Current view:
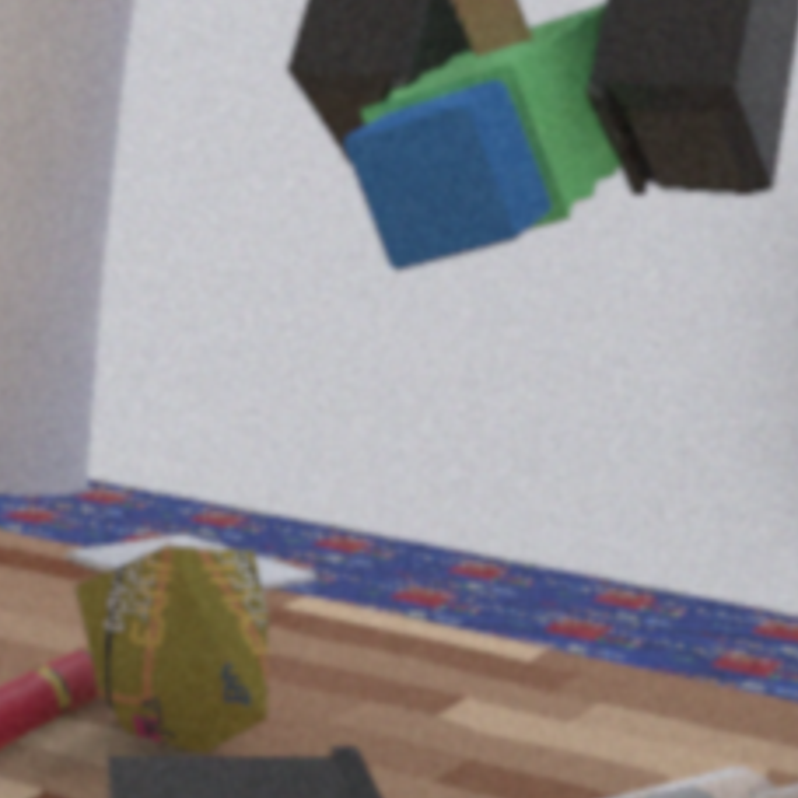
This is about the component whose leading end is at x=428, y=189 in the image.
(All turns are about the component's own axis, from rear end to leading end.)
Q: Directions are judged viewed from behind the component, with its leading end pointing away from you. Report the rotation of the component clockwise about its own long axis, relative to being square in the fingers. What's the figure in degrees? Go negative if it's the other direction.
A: 19

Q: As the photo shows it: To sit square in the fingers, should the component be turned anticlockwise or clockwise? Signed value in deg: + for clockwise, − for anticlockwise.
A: 19

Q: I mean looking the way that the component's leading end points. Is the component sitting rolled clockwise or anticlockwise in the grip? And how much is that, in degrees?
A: 19 deg clockwise
